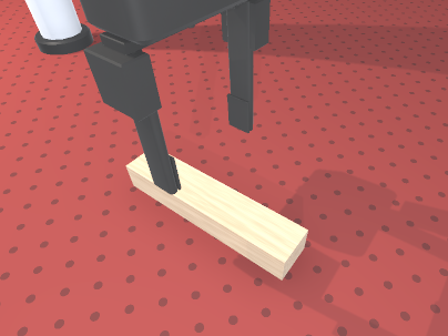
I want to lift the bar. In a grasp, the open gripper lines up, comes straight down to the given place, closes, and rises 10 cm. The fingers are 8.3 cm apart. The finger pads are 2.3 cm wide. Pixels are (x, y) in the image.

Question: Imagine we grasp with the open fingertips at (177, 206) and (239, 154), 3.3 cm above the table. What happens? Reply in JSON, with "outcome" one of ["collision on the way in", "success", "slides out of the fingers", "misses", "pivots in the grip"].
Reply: {"outcome": "misses"}
